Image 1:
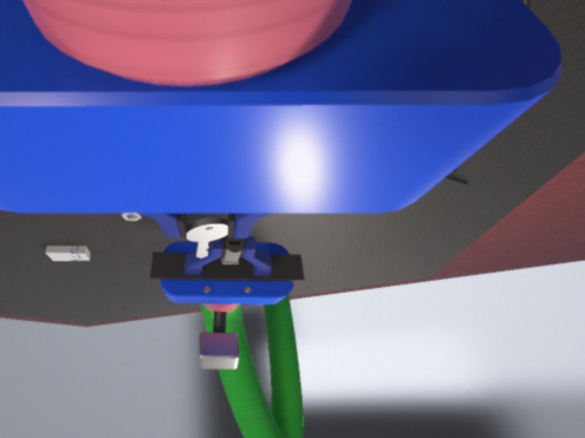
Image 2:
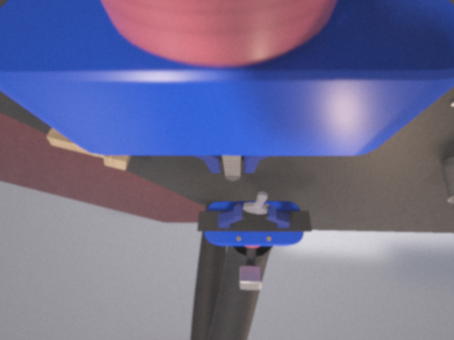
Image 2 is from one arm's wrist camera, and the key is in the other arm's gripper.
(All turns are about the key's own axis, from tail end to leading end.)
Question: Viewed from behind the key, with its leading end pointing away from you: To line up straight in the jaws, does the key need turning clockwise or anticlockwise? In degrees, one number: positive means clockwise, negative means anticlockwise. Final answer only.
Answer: 10
